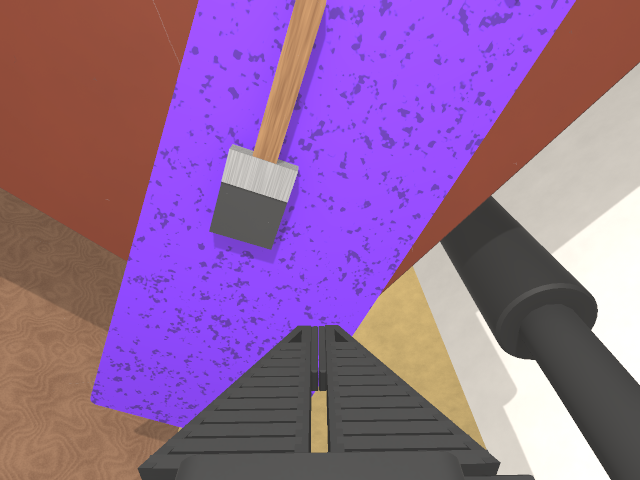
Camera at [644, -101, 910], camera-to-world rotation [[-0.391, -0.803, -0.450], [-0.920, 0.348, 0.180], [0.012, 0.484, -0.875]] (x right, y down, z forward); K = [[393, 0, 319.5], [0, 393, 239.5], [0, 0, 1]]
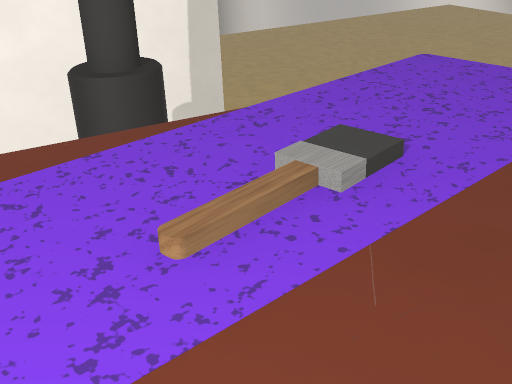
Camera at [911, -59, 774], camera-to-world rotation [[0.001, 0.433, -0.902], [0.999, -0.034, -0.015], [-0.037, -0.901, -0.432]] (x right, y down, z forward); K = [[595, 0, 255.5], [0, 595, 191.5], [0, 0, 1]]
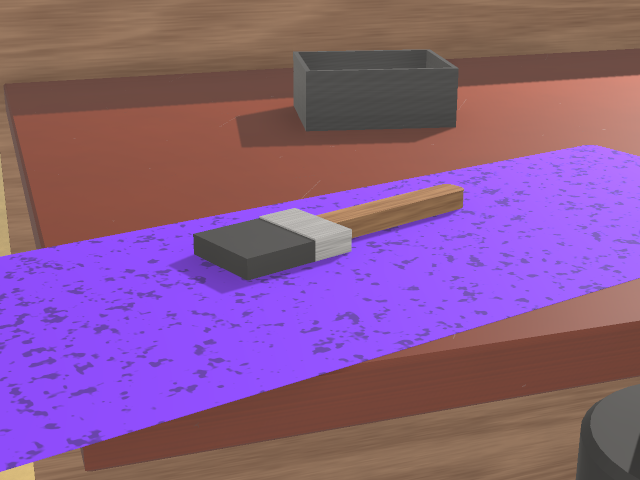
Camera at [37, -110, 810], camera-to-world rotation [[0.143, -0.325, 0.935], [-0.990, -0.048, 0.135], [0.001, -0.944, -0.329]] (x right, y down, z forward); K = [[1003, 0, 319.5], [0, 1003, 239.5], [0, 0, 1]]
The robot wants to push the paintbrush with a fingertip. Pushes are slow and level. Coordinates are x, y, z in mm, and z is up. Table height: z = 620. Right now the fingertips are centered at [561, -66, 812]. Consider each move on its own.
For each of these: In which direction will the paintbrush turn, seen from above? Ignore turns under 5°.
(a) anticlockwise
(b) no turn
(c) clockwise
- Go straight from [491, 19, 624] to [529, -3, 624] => b
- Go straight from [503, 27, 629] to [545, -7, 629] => b
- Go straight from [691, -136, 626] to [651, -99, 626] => b
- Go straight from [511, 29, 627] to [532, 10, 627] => b
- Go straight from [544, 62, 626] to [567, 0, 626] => a
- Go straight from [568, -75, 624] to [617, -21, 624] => a
